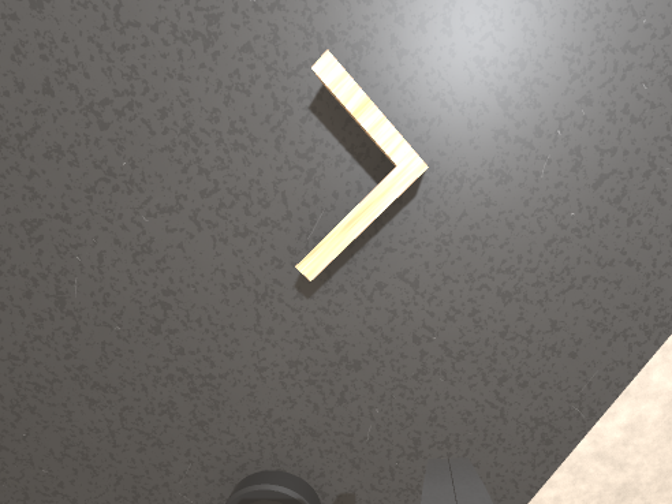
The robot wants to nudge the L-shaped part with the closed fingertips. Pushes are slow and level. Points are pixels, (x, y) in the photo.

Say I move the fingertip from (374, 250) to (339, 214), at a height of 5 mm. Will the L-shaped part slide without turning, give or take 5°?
No.
